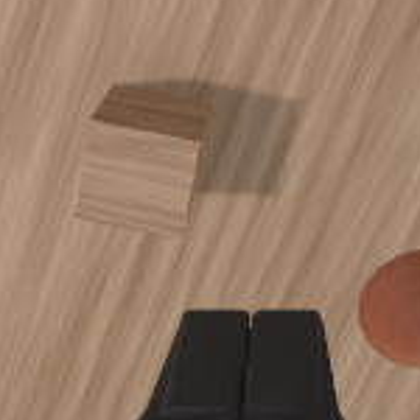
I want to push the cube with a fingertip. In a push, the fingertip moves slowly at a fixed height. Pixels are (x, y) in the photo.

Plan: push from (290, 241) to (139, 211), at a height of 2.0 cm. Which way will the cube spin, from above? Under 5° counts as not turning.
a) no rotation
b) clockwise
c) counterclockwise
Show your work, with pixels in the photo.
In the photo, it goes mostly left.
The center of mass is at (146, 159). Projected to the push's height, it's at (143, 165).
The push's line passes below the center of mass.
Pushing left, below the center of mass, turns it clockwise.
Answer: b
